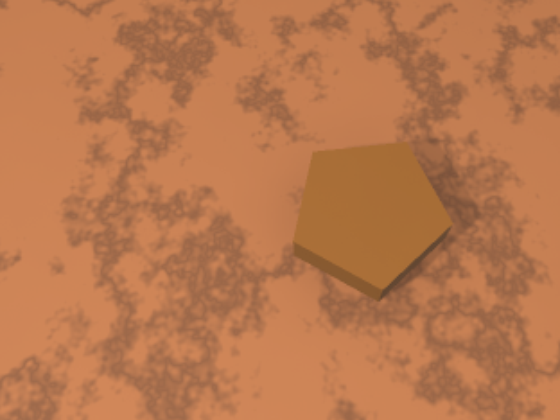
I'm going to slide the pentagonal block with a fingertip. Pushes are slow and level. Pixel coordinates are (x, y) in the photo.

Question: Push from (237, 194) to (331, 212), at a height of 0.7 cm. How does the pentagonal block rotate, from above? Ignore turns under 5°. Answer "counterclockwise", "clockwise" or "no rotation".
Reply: no rotation
